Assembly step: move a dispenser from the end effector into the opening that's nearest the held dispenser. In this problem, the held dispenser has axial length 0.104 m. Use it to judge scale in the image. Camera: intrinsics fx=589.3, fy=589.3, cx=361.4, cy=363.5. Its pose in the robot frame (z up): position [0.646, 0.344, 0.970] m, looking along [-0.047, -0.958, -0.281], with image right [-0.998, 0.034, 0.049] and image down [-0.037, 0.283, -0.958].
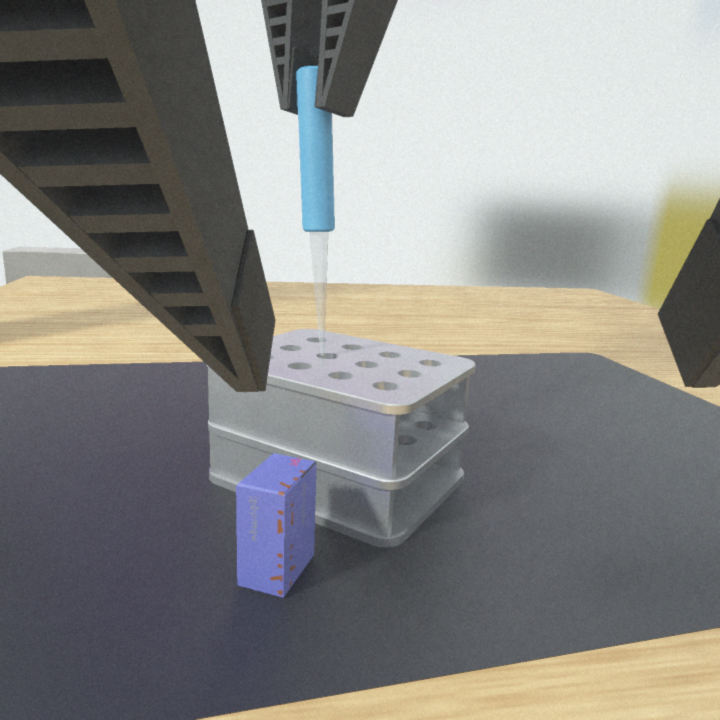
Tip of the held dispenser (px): [322, 355]
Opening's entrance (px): [327, 355]
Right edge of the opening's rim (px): [339, 356]
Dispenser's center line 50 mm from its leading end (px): [318, 226]
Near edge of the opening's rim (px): [327, 359]
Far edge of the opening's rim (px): [327, 352]
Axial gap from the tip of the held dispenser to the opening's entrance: 0.2 mm
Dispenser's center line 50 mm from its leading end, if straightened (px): [326, 227]
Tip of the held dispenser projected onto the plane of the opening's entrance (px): [322, 356]
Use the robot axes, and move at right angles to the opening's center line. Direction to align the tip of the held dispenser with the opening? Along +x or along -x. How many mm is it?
-x, 2.0 mm
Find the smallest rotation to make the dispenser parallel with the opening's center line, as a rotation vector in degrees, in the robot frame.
[-2, -4, 0]
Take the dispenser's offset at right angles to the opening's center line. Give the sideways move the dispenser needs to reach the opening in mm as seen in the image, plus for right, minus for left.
+2.0 mm
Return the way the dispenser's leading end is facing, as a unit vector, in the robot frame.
[-0.06, 0.04, -1.00]
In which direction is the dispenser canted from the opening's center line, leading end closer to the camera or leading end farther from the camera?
Closer
